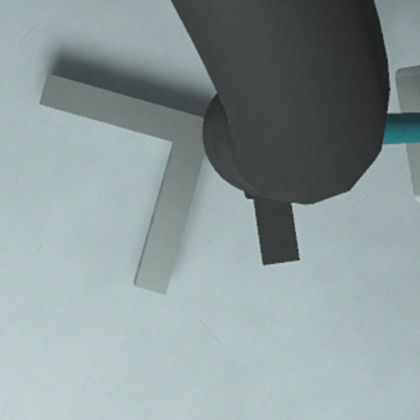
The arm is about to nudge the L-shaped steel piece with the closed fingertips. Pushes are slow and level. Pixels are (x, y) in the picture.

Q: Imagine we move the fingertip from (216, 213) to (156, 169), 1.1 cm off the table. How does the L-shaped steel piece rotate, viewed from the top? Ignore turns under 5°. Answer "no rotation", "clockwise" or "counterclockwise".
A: no rotation
